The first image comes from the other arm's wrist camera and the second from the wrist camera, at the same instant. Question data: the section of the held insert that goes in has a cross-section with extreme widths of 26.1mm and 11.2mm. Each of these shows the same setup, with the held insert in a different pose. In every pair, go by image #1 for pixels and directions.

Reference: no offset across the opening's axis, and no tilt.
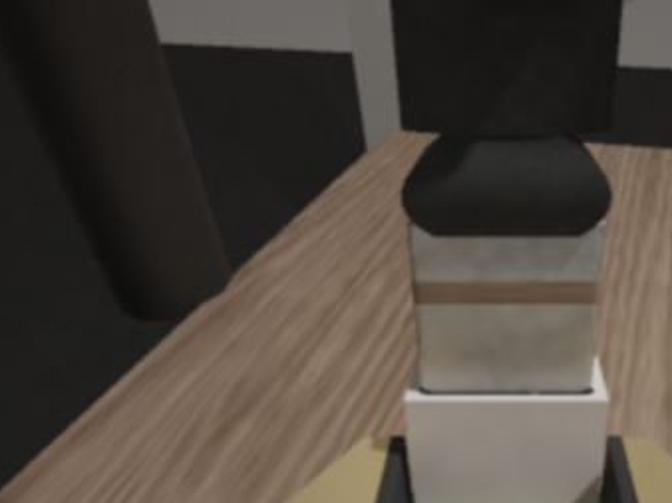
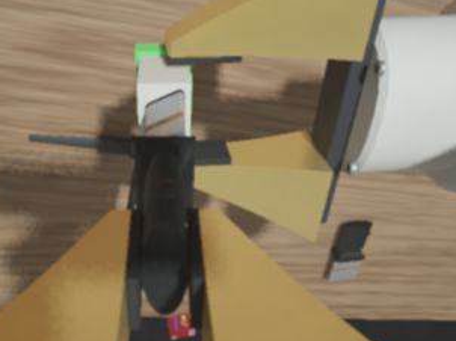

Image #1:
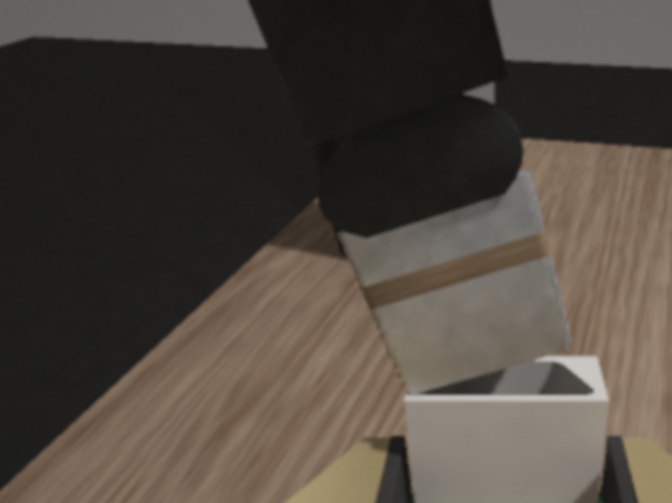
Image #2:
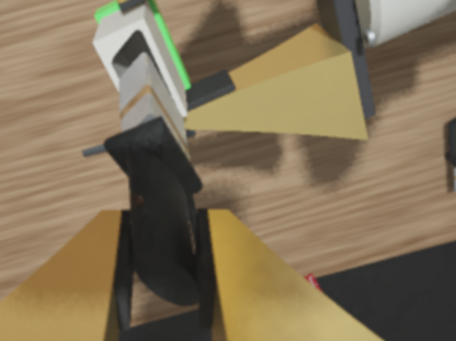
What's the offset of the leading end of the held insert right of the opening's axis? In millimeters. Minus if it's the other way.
-2.8
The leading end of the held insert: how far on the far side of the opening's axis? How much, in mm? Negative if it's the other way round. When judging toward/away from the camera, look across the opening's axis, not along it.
-0.7
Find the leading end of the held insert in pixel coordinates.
x=488, y=358
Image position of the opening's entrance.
x=506, y=377

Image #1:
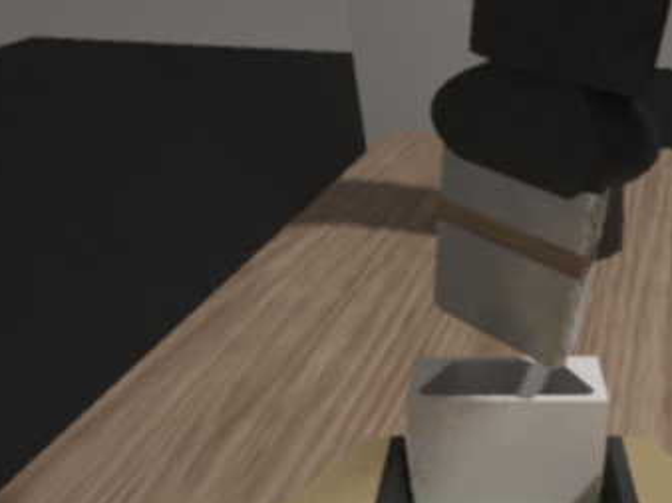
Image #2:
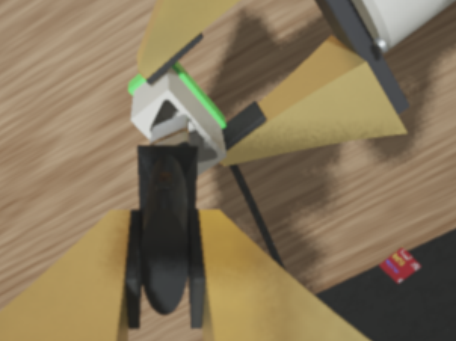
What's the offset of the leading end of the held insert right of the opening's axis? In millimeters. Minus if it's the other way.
1.1
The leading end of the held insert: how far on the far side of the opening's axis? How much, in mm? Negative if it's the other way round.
3.6
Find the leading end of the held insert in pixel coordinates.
x=513, y=327
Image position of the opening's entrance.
x=506, y=377

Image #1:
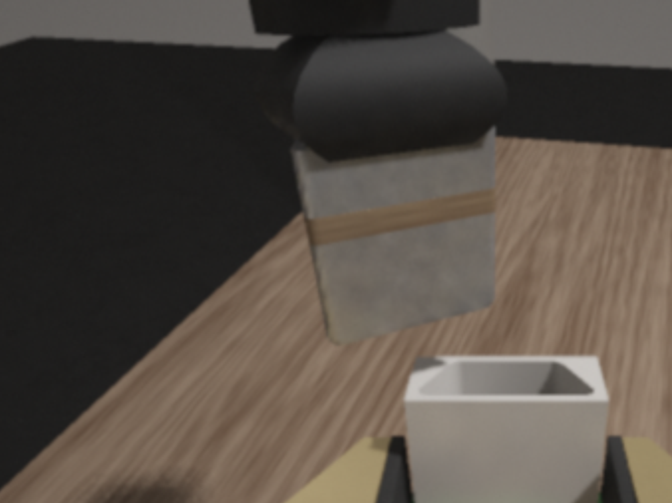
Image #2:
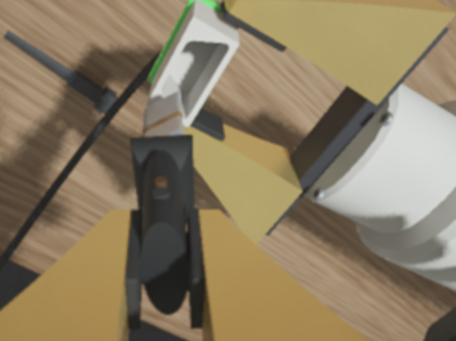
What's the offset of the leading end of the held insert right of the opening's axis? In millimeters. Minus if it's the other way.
-15.3
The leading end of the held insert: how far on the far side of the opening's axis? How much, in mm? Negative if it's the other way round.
1.4
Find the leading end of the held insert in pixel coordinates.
x=403, y=311
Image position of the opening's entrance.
x=506, y=377

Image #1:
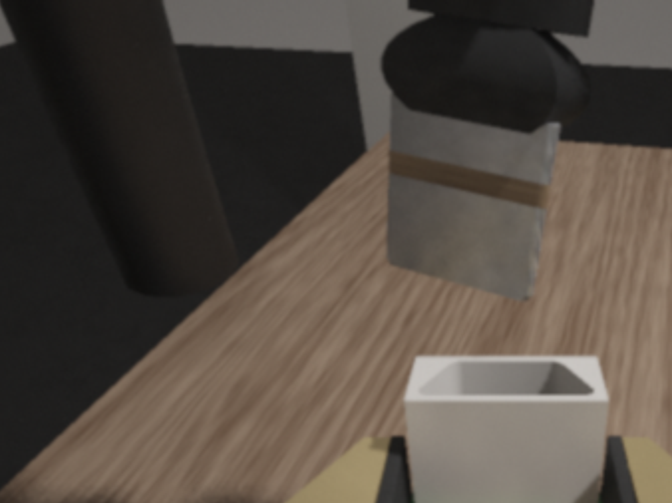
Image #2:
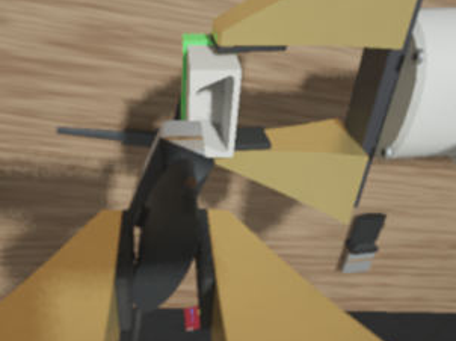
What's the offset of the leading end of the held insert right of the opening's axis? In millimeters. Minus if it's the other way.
-5.8
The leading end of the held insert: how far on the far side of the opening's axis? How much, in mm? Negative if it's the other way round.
14.6
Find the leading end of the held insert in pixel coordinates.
x=469, y=275
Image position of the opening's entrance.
x=506, y=377

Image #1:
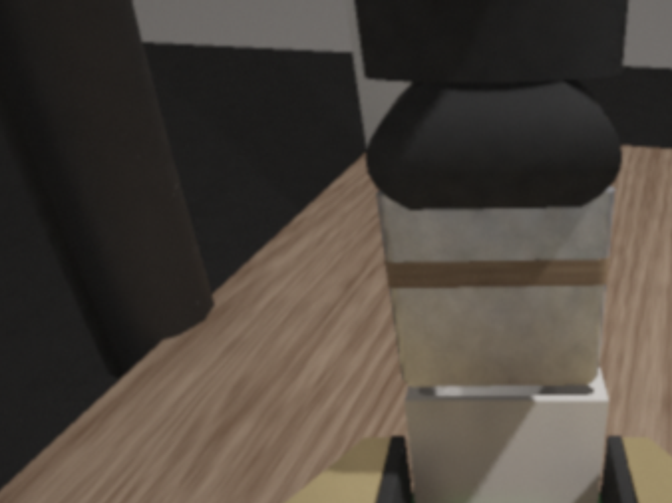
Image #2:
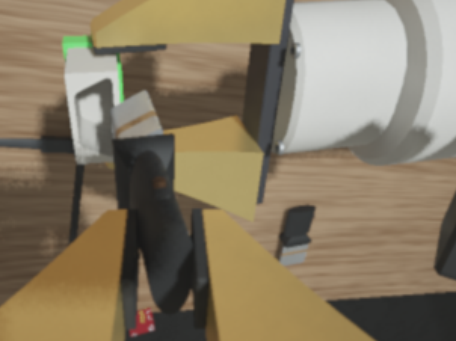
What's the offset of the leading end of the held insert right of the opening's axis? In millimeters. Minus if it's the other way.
-0.9
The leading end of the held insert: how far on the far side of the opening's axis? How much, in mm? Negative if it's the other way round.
-10.2
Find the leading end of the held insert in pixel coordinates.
x=500, y=365
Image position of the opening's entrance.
x=506, y=377
